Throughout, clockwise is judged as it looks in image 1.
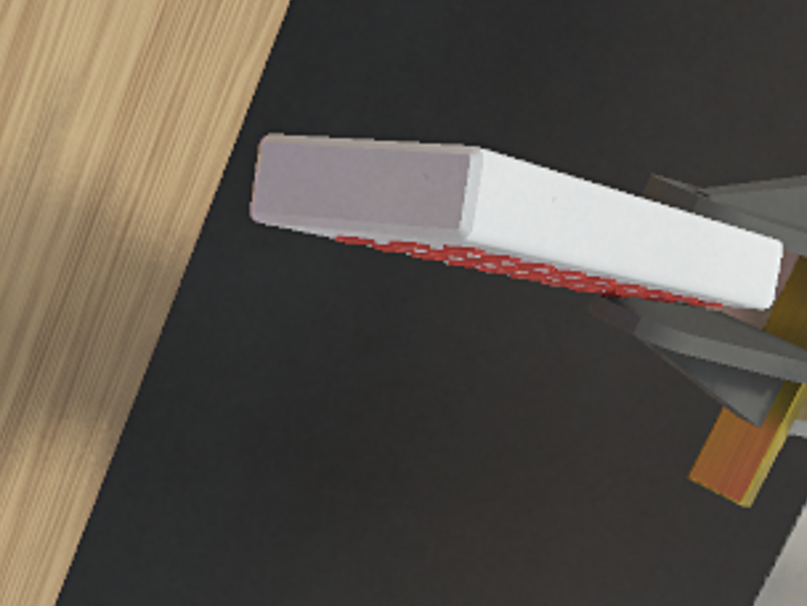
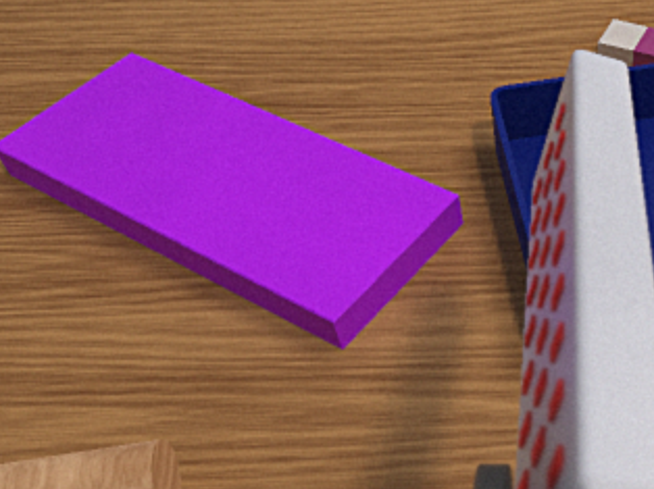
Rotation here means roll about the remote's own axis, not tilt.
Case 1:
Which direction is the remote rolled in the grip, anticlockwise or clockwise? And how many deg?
anticlockwise, 17 degrees
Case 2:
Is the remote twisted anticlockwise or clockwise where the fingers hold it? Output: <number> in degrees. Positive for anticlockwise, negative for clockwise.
17
